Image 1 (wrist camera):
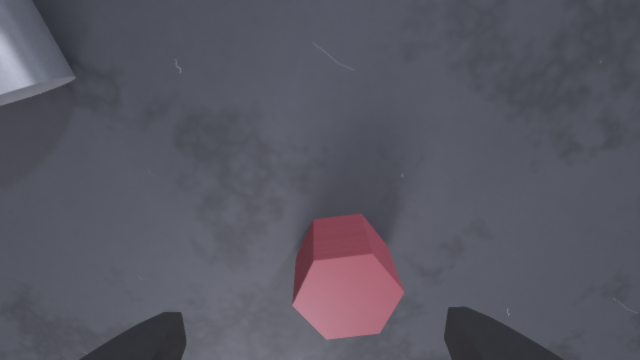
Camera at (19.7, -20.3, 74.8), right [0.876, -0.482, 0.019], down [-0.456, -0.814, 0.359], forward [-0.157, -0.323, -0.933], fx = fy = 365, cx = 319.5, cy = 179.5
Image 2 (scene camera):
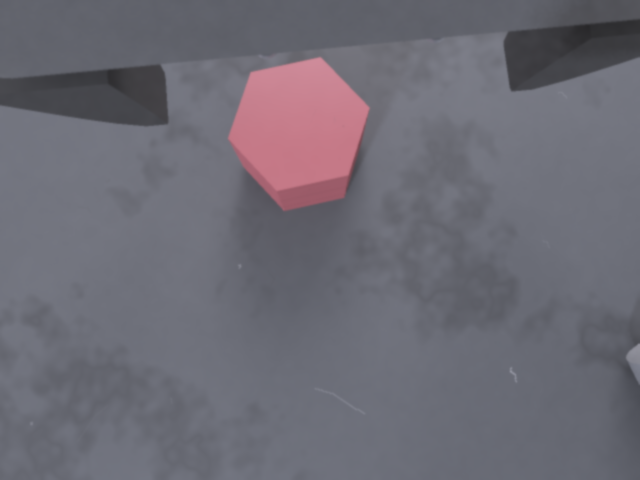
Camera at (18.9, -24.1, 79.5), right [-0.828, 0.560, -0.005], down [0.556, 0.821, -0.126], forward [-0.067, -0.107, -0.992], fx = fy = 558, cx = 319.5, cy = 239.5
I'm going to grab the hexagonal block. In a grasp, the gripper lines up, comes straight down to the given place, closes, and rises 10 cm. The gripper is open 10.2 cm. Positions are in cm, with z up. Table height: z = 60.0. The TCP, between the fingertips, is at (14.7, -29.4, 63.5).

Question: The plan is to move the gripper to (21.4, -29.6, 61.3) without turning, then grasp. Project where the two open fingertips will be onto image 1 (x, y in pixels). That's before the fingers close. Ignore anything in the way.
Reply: (336, 228) and (579, 224)

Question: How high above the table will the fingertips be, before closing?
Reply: 1.3 cm

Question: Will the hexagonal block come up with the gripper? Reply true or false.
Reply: false
